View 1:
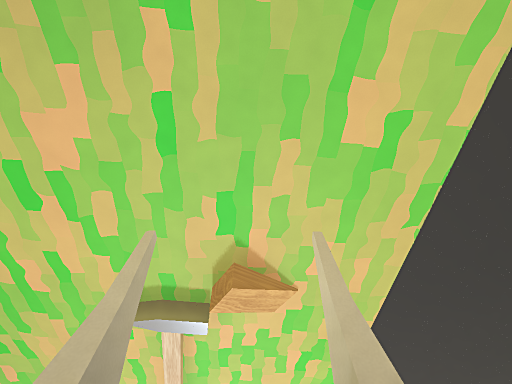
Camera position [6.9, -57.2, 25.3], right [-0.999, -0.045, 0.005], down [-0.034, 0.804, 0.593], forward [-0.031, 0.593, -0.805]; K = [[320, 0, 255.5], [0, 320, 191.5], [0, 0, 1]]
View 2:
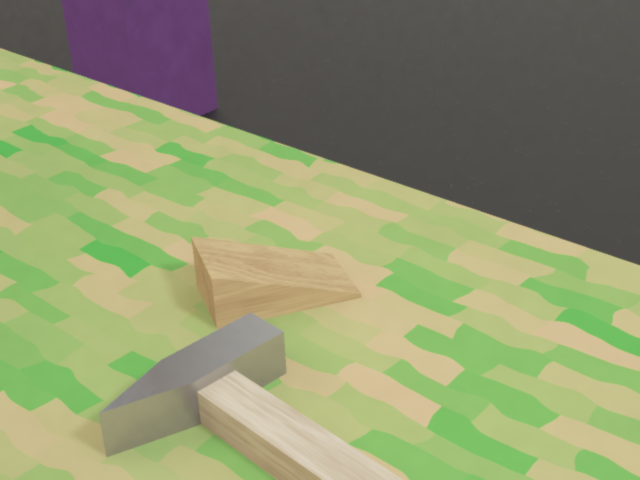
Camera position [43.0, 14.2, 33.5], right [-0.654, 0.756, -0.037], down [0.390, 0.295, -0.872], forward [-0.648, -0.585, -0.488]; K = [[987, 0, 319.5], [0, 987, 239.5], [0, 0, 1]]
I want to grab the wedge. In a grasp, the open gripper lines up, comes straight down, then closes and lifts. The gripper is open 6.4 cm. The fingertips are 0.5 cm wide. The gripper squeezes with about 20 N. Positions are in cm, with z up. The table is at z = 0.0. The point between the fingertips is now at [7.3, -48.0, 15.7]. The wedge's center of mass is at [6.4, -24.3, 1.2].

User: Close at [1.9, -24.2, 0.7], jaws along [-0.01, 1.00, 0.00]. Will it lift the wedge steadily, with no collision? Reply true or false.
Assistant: false
